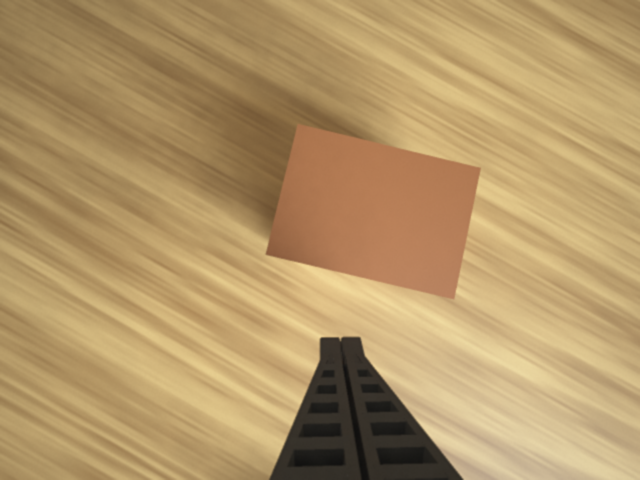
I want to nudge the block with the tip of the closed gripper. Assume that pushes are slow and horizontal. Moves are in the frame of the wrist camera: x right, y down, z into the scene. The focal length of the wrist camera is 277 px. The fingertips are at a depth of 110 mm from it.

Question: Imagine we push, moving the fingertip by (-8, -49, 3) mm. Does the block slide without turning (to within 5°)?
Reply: No.
